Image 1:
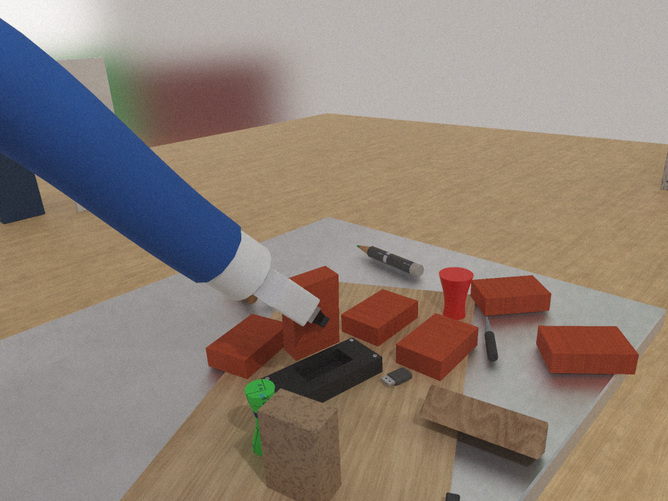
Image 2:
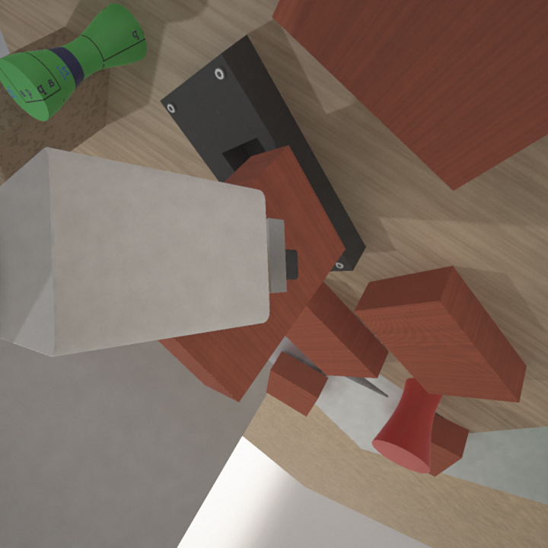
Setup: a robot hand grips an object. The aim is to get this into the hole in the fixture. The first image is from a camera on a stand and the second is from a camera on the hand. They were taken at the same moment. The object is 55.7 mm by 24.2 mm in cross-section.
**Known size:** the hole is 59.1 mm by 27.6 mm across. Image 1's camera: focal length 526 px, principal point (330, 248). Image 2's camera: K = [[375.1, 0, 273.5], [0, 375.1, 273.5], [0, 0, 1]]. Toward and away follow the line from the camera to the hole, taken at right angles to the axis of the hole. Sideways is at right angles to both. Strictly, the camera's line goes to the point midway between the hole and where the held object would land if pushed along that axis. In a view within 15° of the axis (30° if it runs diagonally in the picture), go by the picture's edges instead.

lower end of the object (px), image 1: (312, 345)
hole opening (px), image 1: (323, 364)
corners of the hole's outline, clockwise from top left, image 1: (292, 369), (337, 348), (353, 359), (307, 381)
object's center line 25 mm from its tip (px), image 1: (311, 326)
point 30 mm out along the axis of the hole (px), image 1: (321, 339)
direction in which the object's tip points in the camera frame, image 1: [0.02, 0.90, 0.44]
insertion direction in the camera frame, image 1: [0.05, 0.92, 0.38]
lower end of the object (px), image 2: (299, 203)
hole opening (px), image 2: (271, 195)
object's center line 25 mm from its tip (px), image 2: (269, 239)
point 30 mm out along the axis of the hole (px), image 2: (239, 233)
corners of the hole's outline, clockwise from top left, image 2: (221, 153), (257, 137), (319, 235), (282, 240)
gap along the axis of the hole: 9.7 mm
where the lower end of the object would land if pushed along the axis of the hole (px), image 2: (309, 191)
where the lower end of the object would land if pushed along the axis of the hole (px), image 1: (312, 353)

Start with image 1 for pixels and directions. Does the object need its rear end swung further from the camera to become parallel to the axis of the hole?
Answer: yes

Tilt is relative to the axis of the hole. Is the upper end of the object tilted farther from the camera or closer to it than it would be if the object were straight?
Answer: closer

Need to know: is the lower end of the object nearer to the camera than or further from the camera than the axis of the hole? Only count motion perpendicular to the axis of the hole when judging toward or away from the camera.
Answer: further

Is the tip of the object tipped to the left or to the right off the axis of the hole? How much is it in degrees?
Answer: 2° left

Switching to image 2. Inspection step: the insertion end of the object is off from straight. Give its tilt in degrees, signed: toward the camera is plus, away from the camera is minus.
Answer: 3°

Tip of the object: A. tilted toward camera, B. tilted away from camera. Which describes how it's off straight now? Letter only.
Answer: A
